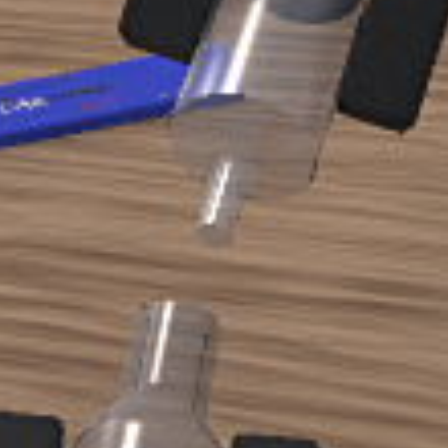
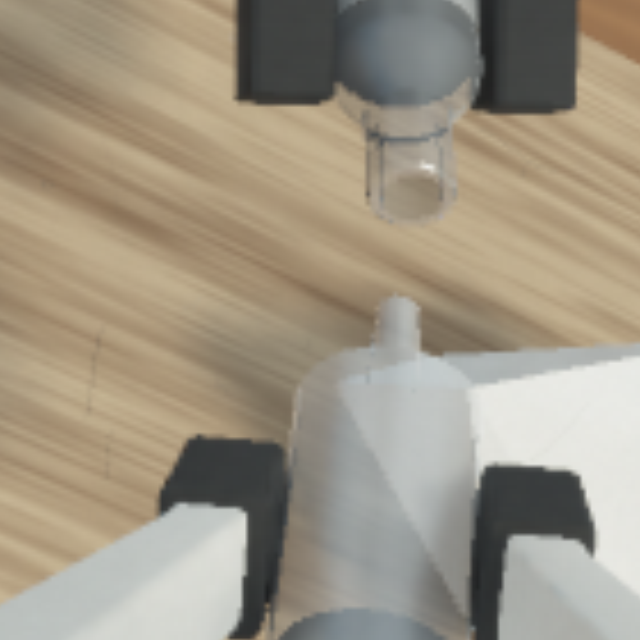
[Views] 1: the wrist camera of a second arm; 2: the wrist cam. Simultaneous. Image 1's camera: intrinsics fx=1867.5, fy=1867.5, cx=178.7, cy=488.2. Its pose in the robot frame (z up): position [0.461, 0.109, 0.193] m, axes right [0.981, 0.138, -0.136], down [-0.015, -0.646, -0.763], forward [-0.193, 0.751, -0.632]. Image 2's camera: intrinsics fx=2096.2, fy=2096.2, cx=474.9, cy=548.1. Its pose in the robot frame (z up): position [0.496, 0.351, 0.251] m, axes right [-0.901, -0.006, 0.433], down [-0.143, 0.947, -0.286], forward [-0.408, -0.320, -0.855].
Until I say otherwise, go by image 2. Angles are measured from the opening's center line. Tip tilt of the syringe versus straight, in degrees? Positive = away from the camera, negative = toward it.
+3°
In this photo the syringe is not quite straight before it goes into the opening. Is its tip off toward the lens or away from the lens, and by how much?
Away from the lens, 3°
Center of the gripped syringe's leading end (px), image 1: (213, 236)
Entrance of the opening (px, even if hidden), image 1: (178, 324)
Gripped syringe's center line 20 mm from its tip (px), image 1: (260, 95)
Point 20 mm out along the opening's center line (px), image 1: (208, 173)
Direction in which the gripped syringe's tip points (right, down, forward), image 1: [-0.26, 0.82, -0.50]
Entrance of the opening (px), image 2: (412, 198)
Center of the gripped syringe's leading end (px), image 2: (398, 310)
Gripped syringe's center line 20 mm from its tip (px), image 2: (382, 479)
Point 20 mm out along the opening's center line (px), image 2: (421, 360)
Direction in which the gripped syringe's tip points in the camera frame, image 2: [0.04, -0.79, 0.61]
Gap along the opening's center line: 13.0 mm
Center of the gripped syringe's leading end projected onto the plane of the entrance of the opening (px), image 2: (392, 207)
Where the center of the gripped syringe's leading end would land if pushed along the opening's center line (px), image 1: (193, 336)
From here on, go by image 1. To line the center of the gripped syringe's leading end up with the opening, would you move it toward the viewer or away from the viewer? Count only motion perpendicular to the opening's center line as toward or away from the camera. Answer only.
Toward
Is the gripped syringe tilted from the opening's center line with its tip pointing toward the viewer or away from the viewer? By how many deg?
2 degrees away
